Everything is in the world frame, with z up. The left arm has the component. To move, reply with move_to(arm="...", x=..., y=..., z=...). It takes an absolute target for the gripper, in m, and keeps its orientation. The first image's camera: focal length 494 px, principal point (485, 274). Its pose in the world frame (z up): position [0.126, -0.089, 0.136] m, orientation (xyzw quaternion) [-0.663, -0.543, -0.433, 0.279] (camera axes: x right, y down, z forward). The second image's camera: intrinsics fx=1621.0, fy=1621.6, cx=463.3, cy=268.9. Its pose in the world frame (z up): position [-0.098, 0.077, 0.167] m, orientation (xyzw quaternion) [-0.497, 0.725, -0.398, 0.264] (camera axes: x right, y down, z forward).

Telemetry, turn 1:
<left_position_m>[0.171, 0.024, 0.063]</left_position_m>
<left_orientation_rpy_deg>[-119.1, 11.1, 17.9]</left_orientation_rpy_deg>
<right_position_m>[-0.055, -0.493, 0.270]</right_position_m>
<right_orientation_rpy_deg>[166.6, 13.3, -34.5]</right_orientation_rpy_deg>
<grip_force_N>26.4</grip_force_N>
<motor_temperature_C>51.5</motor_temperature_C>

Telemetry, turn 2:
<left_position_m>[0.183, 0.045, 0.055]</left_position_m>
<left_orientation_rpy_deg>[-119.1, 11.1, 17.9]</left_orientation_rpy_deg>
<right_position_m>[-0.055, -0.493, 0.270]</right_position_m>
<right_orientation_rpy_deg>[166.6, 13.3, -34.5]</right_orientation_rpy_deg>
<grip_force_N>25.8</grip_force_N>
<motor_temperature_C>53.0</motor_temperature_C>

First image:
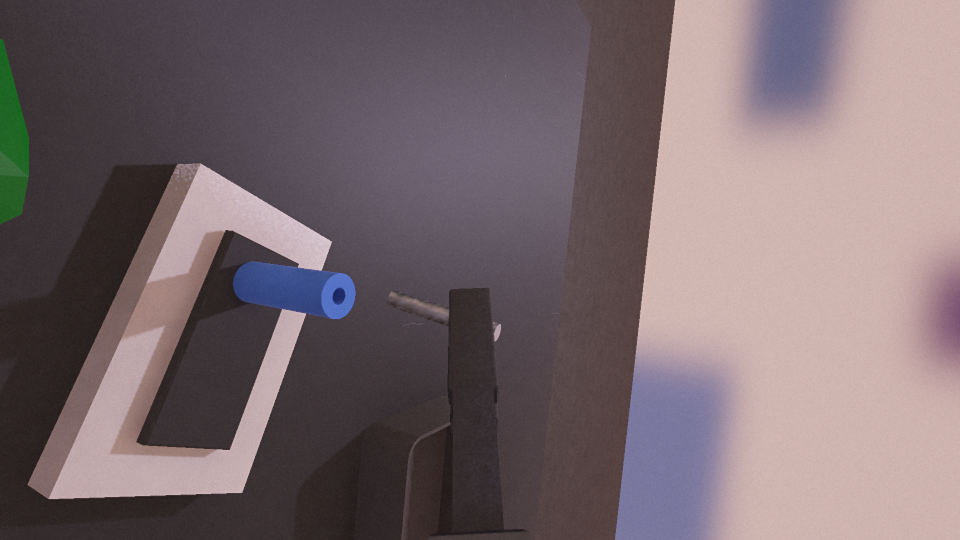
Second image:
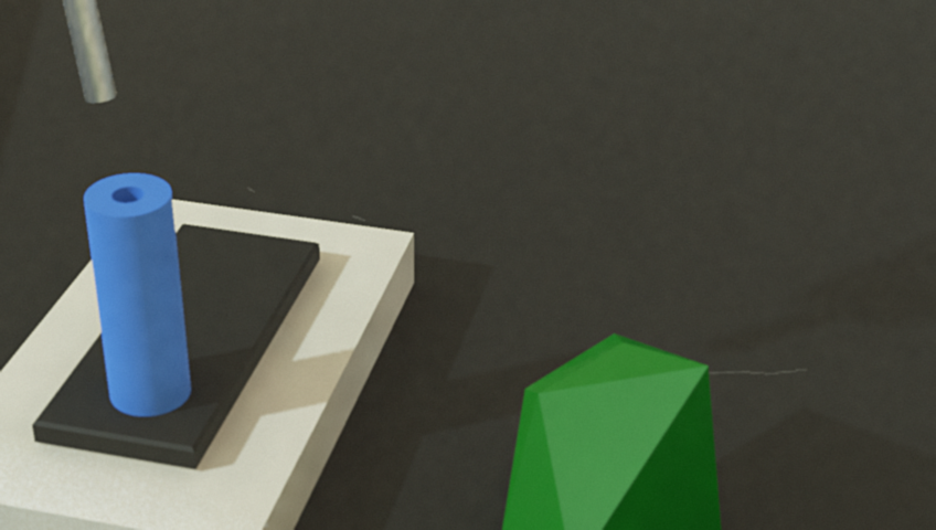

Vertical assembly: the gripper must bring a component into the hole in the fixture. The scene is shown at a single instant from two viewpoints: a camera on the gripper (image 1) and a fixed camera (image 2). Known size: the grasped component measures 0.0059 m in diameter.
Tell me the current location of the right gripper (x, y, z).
[-0.055, -0.493, 0.270]
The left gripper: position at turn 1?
[0.171, 0.024, 0.063]
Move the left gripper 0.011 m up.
move_to(arm="left", x=0.183, y=0.045, z=0.066)
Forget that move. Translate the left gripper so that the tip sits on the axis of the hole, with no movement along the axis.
move_to(arm="left", x=0.184, y=0.042, z=0.055)
